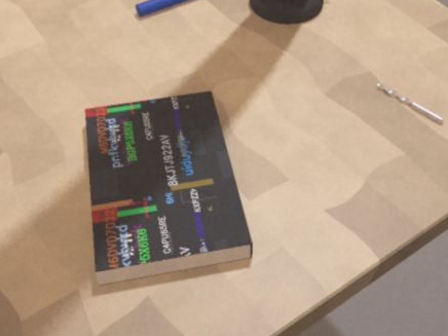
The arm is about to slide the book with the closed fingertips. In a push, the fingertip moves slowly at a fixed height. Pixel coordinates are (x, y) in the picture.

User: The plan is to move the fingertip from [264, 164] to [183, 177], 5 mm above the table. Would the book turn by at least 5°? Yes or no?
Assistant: No
